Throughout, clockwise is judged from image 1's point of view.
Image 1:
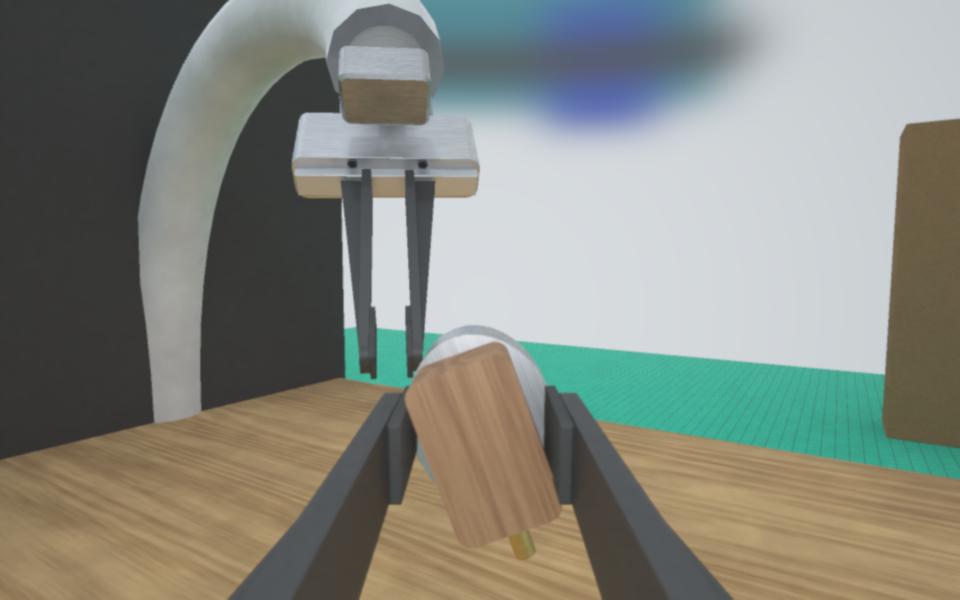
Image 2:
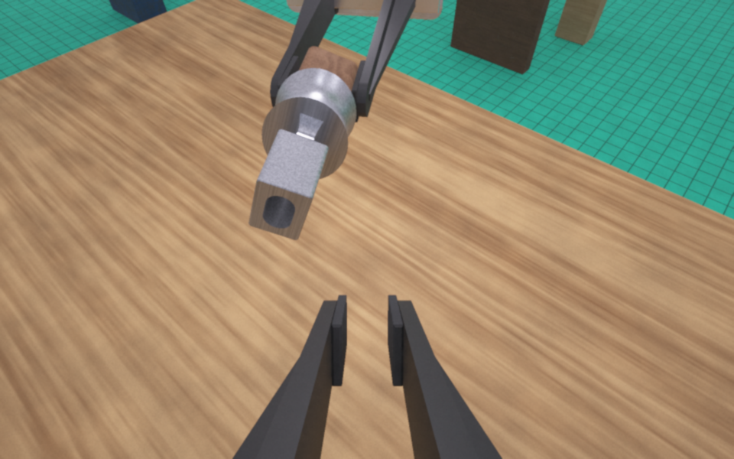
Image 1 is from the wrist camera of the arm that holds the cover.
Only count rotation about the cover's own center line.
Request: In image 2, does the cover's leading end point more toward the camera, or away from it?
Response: toward
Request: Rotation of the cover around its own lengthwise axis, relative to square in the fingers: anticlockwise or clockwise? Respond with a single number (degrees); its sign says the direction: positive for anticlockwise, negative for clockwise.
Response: 20
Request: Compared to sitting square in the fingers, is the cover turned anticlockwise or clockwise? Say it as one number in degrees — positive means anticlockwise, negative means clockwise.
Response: 20
